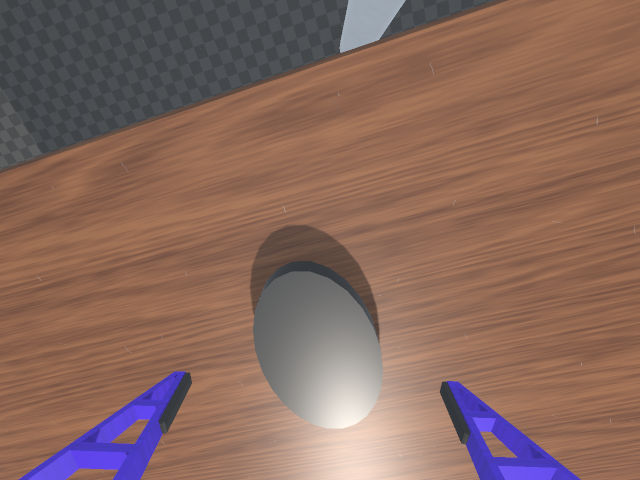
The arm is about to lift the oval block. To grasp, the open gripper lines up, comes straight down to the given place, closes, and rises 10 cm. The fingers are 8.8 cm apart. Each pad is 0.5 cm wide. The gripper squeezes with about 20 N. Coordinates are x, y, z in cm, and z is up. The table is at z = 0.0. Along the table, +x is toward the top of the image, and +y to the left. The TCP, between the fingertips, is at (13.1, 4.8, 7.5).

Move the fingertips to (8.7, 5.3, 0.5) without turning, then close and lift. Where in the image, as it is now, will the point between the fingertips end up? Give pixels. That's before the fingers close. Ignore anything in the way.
(312, 339)

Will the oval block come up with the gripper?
Yes.
